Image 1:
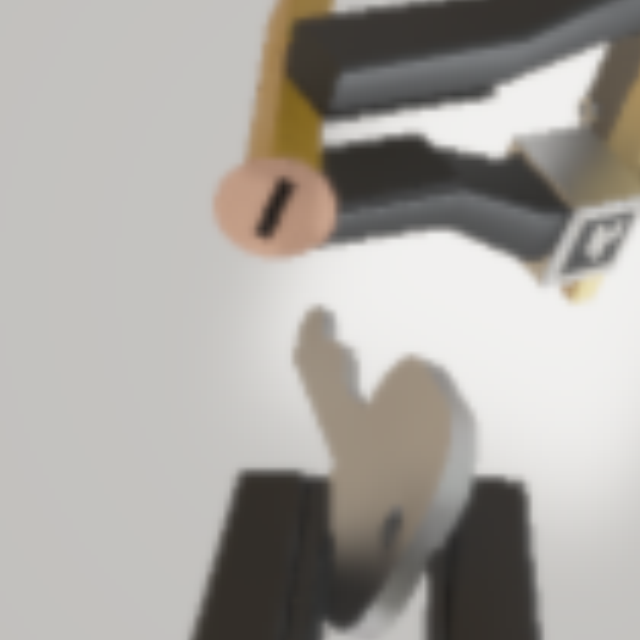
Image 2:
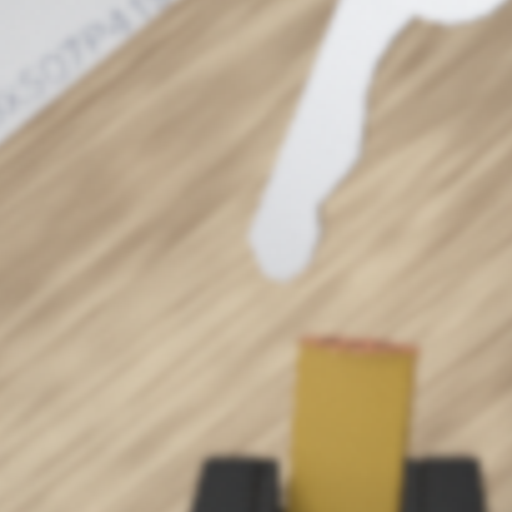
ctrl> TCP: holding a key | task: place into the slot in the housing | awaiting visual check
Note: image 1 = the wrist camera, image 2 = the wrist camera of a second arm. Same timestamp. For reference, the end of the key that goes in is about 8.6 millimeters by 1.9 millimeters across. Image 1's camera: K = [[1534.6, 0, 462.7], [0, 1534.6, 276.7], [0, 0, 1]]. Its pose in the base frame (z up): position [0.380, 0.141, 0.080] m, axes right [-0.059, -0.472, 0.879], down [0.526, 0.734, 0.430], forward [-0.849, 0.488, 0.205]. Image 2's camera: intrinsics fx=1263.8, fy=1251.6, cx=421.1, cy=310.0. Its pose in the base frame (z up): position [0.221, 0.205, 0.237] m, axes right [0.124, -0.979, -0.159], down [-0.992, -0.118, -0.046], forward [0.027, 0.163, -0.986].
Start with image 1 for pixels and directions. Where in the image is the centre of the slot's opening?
[274, 209]
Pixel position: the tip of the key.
[310, 320]
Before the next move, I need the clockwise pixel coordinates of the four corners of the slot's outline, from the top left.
[279, 175], [298, 183], [270, 241], [251, 234]
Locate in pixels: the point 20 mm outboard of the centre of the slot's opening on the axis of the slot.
[261, 309]
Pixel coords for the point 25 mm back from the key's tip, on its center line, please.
[350, 408]
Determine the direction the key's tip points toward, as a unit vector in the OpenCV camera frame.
[-0.26, -0.35, 0.90]
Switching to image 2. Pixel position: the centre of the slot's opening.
[359, 344]
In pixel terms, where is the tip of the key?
[276, 276]
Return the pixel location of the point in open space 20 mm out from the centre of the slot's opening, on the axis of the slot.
[374, 171]
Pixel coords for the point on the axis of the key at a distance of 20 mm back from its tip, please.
[345, 106]
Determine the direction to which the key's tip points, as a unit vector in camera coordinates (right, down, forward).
[-0.38, 0.90, 0.21]
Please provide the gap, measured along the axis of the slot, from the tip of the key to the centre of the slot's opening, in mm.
7
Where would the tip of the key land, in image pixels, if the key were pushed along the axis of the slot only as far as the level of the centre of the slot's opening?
[271, 344]
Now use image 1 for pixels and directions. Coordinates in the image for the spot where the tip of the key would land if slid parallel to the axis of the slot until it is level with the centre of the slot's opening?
[313, 283]
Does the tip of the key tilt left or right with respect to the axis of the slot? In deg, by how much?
11 degrees left
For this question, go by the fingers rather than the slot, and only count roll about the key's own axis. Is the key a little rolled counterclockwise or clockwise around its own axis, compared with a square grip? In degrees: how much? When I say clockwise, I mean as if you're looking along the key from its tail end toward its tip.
28 degrees clockwise
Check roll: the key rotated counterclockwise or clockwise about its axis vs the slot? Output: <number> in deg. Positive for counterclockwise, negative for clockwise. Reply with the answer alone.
-6
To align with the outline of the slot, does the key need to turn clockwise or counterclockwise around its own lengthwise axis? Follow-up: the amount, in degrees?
6 degrees counterclockwise
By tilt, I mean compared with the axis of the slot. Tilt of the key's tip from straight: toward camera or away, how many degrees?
Away, 16°
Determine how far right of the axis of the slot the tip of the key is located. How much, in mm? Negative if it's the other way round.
6
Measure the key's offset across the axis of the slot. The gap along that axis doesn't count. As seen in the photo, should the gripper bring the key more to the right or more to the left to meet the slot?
It should bring it more to the left.
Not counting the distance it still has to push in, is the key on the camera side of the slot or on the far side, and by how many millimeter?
On the far side, 10 mm.
